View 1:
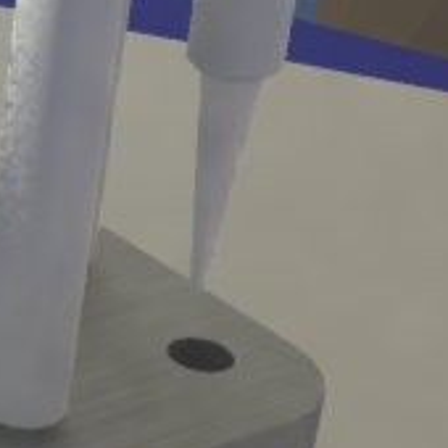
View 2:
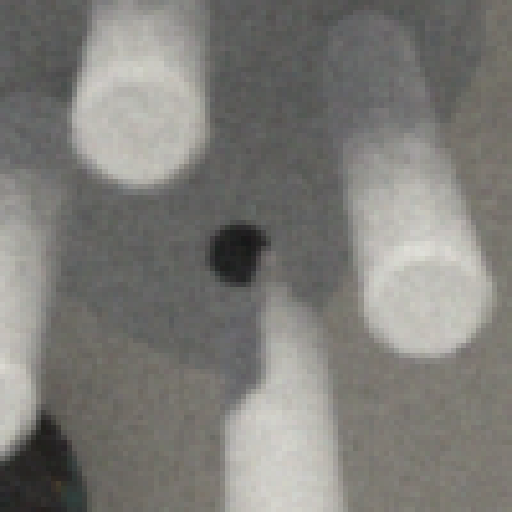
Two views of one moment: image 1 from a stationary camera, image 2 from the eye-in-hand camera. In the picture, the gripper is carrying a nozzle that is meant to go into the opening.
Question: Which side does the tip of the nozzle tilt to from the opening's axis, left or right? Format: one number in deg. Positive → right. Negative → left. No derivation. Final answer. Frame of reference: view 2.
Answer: 0
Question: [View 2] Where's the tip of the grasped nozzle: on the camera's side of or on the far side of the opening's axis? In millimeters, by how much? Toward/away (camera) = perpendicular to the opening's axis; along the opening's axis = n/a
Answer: Camera's side, 2.0 mm
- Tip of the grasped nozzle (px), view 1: (195, 289)
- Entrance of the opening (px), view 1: (200, 354)
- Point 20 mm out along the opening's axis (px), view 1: (229, 187)
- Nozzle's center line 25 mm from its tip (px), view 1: (231, 75)
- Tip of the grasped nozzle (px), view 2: (267, 253)
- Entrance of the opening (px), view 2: (239, 255)
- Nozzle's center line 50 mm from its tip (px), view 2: (280, 440)
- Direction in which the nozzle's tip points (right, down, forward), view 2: [-0.04, -0.47, 0.88]
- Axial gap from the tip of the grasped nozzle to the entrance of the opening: 6.0 mm
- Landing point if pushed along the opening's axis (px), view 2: (266, 235)
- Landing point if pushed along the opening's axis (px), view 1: (187, 338)
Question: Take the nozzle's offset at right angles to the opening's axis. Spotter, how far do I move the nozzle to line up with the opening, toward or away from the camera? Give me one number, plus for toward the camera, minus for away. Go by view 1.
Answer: +3.1 mm
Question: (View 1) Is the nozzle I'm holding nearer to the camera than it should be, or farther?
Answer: It's farther than it should be.
